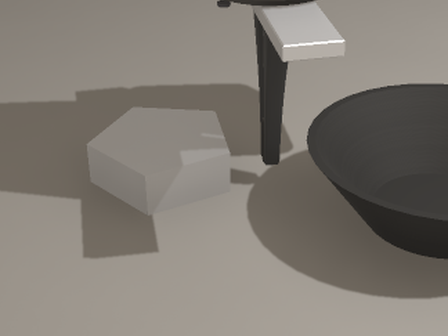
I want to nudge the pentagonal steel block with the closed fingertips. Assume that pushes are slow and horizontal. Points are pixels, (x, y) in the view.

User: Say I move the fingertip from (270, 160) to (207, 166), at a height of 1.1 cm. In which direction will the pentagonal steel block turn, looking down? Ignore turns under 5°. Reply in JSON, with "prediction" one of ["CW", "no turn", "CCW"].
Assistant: {"prediction": "CW"}
